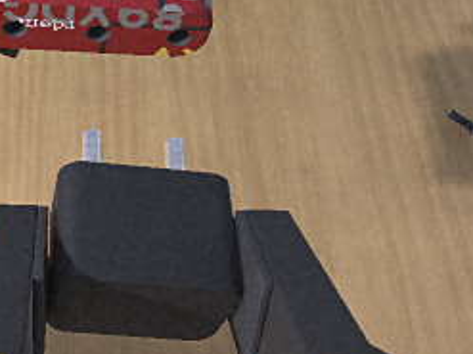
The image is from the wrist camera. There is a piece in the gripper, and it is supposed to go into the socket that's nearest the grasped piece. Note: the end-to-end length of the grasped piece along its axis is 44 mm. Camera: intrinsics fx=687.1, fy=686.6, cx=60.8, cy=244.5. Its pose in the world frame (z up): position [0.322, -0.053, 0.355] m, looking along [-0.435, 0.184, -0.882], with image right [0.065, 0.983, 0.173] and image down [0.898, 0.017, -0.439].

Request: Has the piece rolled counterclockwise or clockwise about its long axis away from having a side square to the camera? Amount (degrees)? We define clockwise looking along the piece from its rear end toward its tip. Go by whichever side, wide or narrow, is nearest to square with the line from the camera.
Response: Clockwise, 13°

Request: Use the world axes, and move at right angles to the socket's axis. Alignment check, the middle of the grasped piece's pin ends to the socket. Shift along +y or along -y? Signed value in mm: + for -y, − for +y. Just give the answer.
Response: 0

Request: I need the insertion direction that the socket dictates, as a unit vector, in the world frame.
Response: [-1.00, 0.07, 0.06]

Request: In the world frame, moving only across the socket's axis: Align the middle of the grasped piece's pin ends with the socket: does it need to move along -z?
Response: No

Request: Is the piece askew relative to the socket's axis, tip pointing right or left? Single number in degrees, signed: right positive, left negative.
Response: -1

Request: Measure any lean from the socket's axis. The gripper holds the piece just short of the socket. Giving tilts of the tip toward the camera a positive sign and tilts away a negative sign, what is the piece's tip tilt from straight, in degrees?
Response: -8°

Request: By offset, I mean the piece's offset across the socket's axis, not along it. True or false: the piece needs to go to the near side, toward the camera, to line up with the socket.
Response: True

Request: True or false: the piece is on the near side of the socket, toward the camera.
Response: False

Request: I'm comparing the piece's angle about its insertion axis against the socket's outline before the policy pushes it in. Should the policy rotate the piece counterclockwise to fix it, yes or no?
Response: Yes.

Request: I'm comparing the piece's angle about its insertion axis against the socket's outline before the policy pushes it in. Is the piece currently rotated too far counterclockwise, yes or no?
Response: No.

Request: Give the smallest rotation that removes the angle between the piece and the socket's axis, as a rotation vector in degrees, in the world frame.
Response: [1, 8, 2]

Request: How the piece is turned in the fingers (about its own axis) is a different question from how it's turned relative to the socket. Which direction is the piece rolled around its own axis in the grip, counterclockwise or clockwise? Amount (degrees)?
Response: Clockwise, 7°

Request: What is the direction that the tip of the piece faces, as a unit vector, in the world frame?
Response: [-0.99, 0.10, -0.08]
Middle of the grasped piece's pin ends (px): (133, 137)
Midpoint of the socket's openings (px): (138, 35)
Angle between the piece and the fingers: 26°
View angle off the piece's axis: 50°
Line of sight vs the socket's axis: 50°
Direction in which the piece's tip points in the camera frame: [0.02, -0.85, 0.52]
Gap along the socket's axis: 23 mm
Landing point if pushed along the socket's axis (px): (131, 55)
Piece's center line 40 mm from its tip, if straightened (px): (138, 304)
